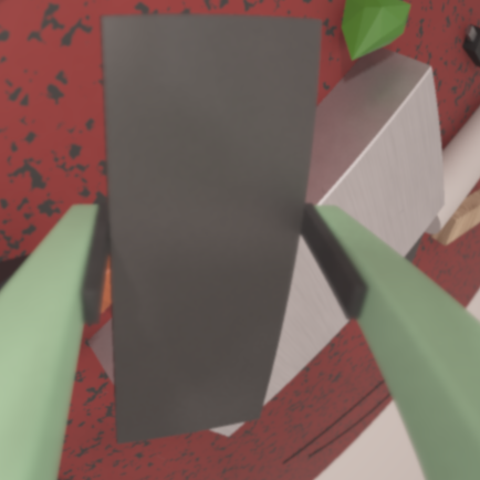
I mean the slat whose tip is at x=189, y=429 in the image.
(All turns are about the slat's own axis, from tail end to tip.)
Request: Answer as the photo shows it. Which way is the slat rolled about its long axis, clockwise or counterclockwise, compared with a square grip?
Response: counterclockwise
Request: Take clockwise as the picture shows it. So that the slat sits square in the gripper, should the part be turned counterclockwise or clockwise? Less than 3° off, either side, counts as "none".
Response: clockwise
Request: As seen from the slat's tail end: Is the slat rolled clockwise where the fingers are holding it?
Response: no
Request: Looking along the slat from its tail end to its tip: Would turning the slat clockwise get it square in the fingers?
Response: yes
